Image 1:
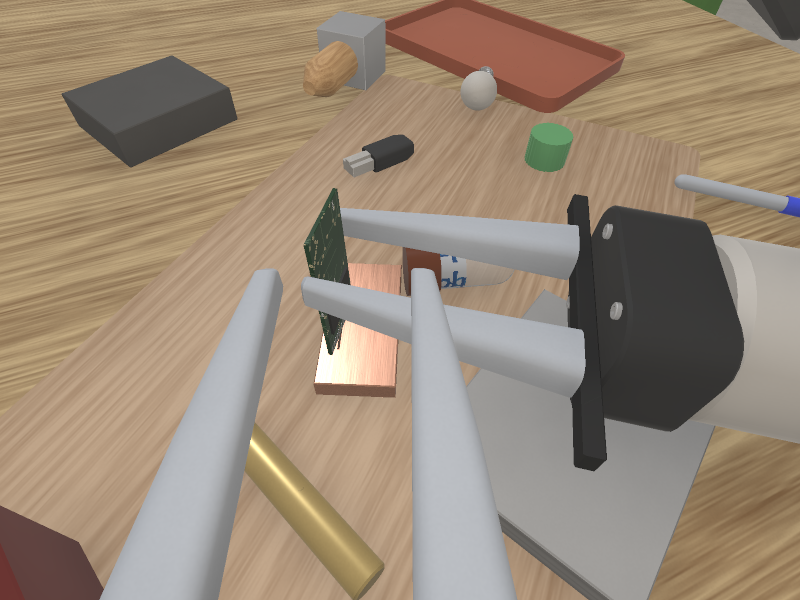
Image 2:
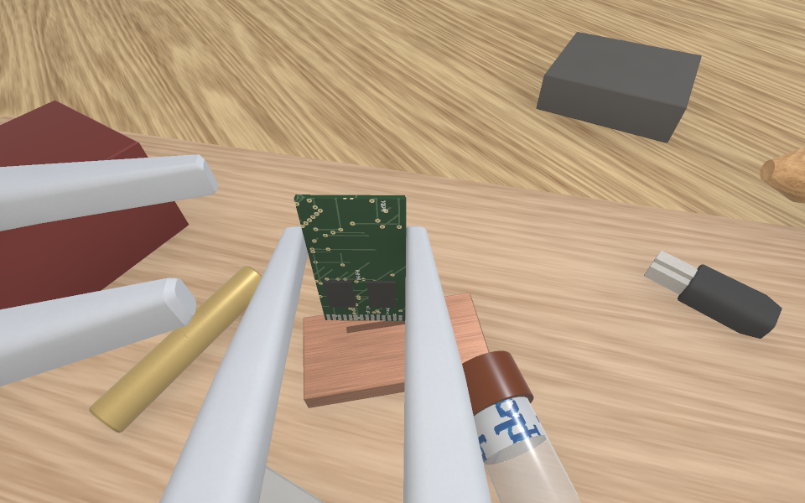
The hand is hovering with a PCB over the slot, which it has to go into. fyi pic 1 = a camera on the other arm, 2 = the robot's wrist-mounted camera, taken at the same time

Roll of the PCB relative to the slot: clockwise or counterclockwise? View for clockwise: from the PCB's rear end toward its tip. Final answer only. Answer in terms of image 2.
clockwise
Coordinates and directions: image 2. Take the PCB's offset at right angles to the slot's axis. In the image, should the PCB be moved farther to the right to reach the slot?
Yes
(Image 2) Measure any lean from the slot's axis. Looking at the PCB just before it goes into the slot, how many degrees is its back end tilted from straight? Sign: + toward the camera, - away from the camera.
-1.9°
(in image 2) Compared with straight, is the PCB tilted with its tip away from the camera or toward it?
It's tilted with its tip toward the camera.
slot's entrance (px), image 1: (344, 320)
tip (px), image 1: (341, 326)
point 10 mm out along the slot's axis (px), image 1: (342, 305)
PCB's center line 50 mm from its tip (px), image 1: (324, 234)
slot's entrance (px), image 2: (386, 323)
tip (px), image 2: (365, 319)
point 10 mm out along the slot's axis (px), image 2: (385, 309)
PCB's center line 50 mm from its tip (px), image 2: (353, 219)
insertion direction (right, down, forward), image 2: [0.02, 0.64, 0.77]
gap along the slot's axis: 6 mm
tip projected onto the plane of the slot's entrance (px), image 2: (367, 326)
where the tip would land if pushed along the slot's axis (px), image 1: (342, 334)
